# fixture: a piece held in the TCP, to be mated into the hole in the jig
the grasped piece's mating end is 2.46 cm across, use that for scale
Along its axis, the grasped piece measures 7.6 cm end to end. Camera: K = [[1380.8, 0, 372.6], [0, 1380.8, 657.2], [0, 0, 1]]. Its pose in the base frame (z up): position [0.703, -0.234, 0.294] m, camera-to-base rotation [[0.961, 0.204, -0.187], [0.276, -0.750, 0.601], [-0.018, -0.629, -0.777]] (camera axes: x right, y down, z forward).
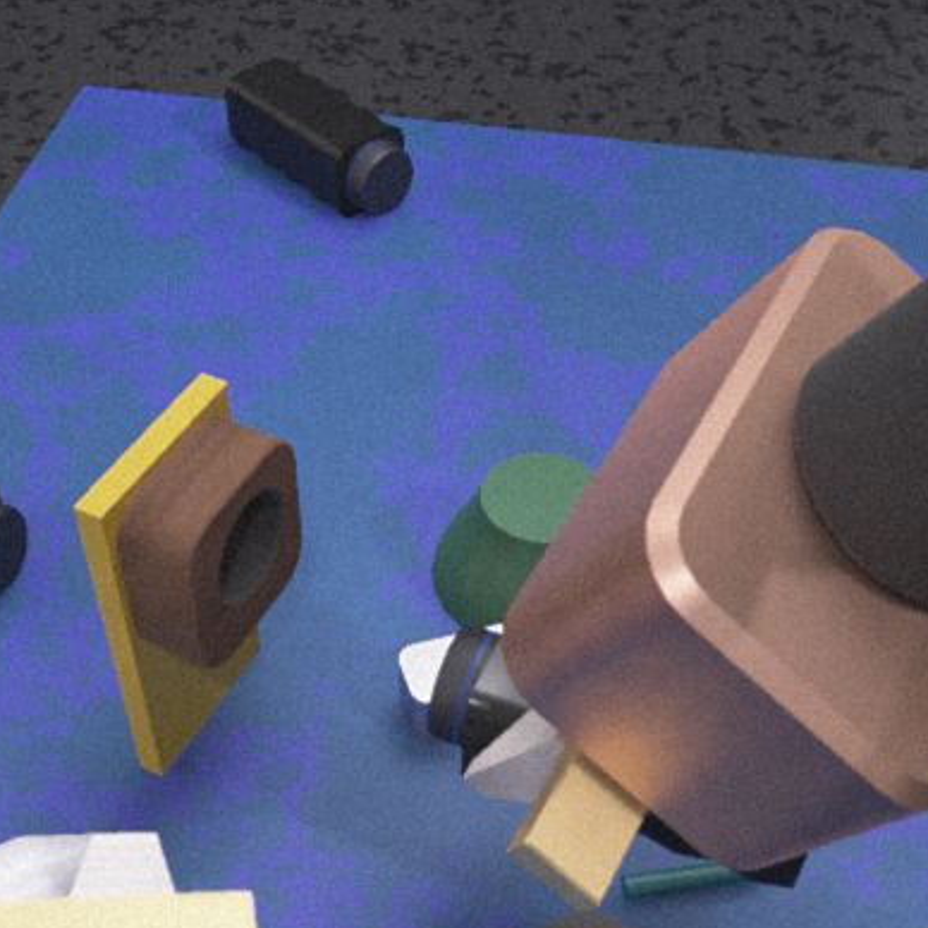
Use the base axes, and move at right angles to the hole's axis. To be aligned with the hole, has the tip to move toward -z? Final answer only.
No

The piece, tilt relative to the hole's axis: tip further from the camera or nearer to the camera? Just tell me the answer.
Nearer

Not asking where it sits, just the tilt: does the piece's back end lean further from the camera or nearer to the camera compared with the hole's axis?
Further

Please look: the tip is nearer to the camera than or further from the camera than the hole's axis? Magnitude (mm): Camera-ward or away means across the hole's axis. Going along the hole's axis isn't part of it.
Further, 1.9 mm

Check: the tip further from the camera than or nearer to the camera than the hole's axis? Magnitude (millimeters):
Further, 1.9 mm

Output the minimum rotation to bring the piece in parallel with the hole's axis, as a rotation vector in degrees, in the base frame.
[0, 0, -4]

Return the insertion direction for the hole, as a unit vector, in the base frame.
[-0.98, 0.22, 0.00]

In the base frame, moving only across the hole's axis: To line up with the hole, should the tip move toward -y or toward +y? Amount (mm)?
+y, 6.8 mm

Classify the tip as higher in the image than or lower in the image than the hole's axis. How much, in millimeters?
Lower, 10.1 mm

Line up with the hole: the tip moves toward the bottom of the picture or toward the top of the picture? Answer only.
Up

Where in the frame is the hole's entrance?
(252, 547)

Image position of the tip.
(449, 679)

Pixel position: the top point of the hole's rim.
(274, 493)

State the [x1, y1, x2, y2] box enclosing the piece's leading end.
[426, 625, 470, 733]

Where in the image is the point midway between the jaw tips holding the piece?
(519, 711)

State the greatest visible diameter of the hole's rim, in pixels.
116 px

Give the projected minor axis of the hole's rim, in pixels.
49 px

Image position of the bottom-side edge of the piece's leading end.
(430, 733)

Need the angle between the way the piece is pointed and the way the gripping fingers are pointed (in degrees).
59 degrees

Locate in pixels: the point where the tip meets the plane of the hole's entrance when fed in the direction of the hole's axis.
(238, 592)

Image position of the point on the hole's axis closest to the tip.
(465, 632)

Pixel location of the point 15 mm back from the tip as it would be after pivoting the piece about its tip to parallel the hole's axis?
(515, 707)
